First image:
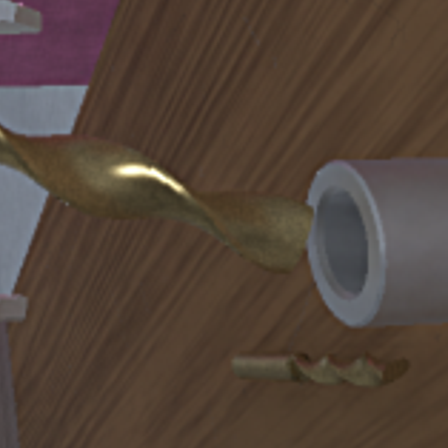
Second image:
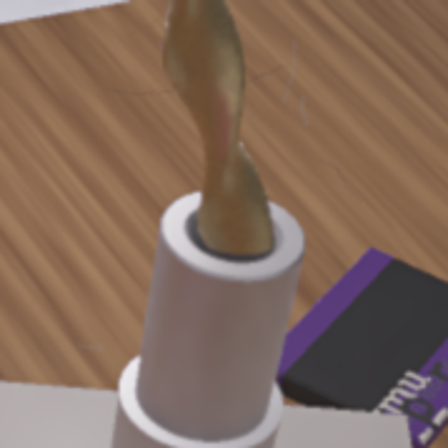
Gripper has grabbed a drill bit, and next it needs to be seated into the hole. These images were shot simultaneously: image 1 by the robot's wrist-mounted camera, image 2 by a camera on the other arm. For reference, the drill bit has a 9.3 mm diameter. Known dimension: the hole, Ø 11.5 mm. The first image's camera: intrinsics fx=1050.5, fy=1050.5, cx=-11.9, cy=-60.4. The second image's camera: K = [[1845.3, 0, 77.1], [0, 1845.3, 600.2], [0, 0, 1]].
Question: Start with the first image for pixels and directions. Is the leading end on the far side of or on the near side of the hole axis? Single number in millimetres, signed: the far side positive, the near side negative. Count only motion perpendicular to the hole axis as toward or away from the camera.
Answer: +6
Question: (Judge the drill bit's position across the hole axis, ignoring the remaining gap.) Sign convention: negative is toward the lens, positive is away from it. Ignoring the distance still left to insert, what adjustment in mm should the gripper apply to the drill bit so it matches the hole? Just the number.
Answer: -6
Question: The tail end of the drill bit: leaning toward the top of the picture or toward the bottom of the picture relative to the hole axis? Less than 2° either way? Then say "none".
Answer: up
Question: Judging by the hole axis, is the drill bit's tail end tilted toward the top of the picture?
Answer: yes
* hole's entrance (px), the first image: [340, 242]
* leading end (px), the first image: [299, 240]
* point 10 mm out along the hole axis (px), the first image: [260, 245]
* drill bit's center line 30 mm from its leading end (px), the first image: [69, 167]
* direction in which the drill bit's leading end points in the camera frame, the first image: [0.95, 0.31, 0.07]
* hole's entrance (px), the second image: [233, 232]
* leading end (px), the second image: [238, 243]
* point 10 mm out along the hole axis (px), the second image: [246, 166]
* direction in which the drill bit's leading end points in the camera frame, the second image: [0.22, 0.65, 0.73]
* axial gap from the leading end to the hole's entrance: 3 mm
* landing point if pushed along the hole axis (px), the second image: [235, 259]
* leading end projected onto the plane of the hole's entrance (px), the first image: [318, 239]
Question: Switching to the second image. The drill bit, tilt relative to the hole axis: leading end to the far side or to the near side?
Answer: far side
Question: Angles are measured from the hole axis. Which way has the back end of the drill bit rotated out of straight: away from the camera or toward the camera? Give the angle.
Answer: Toward the camera, 3.9°
